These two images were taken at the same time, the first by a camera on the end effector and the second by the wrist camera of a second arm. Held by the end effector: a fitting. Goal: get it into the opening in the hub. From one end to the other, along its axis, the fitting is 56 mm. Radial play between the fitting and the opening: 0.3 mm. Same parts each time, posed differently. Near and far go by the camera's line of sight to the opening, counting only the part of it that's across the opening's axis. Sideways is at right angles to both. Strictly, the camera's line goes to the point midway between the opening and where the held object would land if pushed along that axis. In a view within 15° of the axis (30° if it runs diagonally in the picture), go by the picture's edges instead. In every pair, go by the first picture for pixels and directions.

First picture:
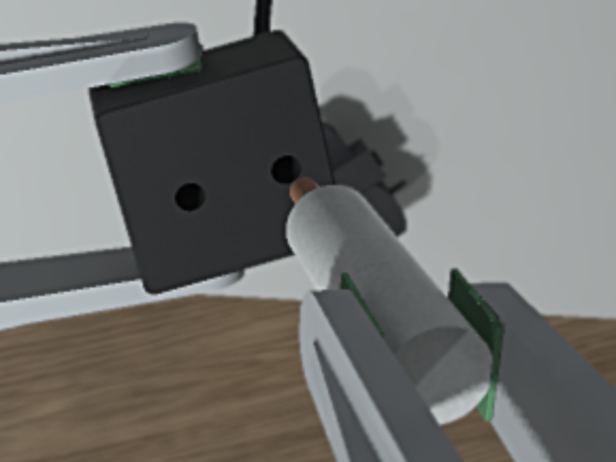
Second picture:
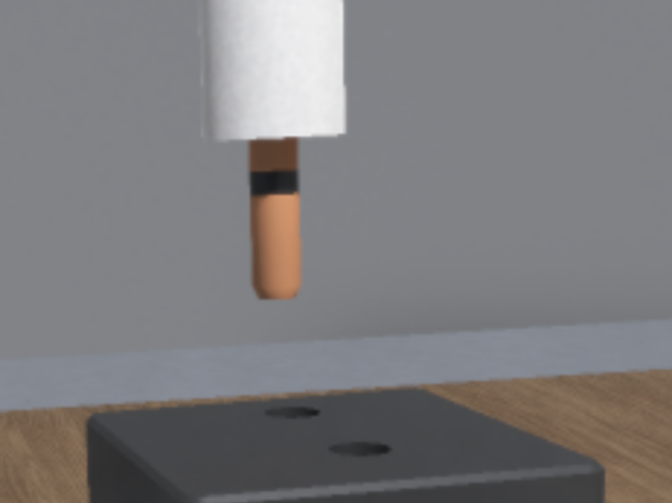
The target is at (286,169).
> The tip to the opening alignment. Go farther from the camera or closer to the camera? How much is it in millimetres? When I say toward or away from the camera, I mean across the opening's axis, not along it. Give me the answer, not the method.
1 mm farther

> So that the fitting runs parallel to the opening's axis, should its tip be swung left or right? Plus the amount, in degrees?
2° right
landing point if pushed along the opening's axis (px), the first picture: (286,162)

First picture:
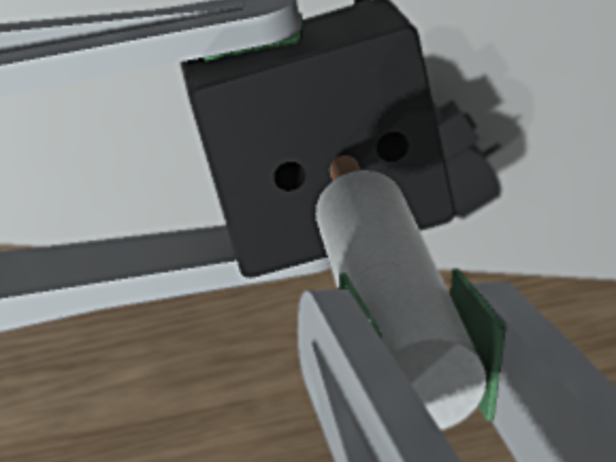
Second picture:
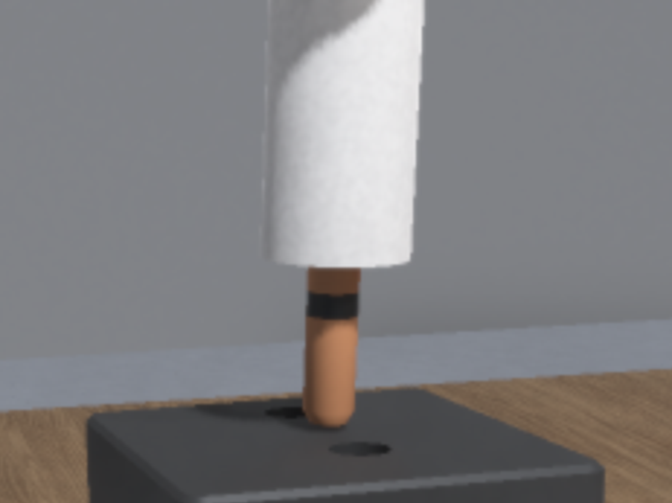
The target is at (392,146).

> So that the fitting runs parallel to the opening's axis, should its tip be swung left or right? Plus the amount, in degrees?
3° left
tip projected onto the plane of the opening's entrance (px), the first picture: (342,163)
